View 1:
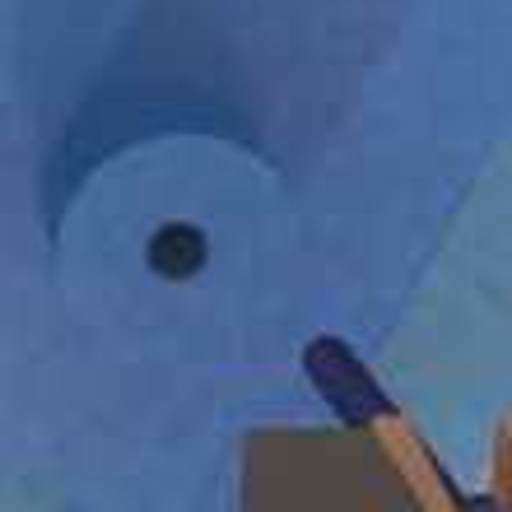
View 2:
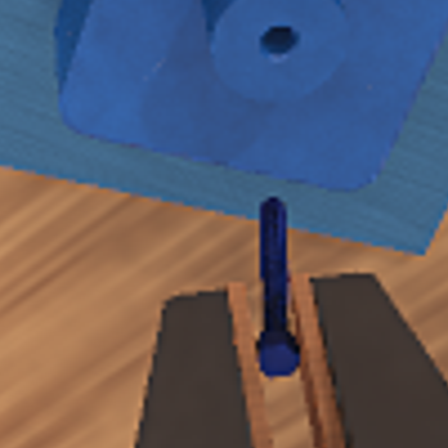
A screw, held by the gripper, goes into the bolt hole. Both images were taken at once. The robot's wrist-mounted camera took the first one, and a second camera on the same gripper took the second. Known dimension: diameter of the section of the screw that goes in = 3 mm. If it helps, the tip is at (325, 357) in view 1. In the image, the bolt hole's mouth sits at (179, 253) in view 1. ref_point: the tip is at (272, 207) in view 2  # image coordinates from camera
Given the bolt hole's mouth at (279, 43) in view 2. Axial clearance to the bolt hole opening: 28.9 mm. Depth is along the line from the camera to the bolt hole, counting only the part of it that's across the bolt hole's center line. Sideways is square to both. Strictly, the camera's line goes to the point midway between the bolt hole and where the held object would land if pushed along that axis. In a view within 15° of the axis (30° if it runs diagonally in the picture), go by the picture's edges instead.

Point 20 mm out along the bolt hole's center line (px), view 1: (222, 362)
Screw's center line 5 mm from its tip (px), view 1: (349, 389)
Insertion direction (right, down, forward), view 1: [0.00, -0.42, 0.91]
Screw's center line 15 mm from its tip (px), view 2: (275, 288)
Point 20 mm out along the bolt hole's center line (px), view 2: (300, 130)
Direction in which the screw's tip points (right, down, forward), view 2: [0.11, -0.66, 0.75]
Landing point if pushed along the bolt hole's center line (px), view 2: (245, 75)
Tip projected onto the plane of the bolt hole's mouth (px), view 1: (248, 199)
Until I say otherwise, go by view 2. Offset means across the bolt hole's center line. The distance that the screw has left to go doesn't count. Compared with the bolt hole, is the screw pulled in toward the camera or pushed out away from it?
Pushed out
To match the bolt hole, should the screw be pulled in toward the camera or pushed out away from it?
Pulled in
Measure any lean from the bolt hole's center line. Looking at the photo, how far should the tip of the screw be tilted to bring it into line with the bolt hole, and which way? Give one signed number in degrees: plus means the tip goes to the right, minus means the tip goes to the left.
-5.5°
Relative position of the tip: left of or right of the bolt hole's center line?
Left
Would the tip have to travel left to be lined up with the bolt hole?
No
